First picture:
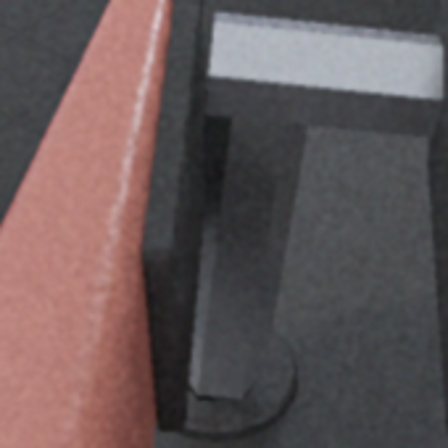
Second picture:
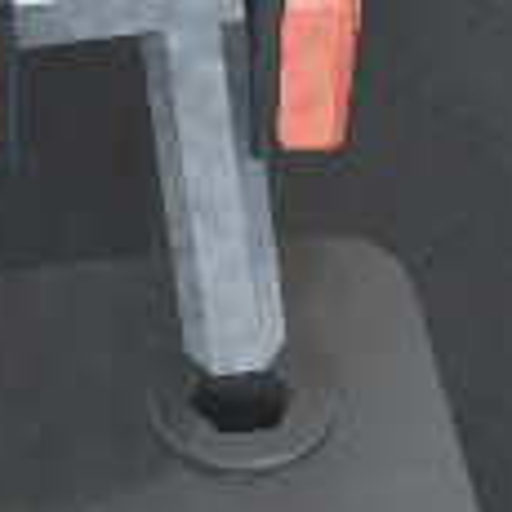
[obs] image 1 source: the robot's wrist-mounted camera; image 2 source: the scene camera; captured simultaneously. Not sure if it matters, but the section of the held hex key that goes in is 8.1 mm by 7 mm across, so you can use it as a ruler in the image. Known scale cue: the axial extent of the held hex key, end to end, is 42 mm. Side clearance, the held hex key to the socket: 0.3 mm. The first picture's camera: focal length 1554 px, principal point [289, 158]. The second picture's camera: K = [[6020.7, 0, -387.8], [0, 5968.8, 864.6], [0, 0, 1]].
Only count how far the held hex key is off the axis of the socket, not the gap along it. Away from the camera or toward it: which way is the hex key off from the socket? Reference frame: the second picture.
away

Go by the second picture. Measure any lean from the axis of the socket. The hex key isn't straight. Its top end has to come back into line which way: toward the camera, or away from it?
toward

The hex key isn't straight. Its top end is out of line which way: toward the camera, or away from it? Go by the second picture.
away

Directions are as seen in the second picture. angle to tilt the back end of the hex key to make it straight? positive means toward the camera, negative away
+4°

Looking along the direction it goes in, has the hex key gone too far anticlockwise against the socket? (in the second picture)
No

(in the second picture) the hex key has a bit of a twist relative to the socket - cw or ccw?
cw

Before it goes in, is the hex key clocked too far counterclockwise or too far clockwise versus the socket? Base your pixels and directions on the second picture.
clockwise

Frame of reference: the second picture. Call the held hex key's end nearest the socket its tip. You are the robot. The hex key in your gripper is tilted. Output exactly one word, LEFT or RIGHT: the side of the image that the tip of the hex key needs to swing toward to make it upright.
LEFT

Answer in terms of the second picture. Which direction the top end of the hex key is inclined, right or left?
It is inclined to the left.

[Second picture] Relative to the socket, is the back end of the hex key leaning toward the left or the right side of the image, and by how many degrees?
Toward the left side, 8 degrees
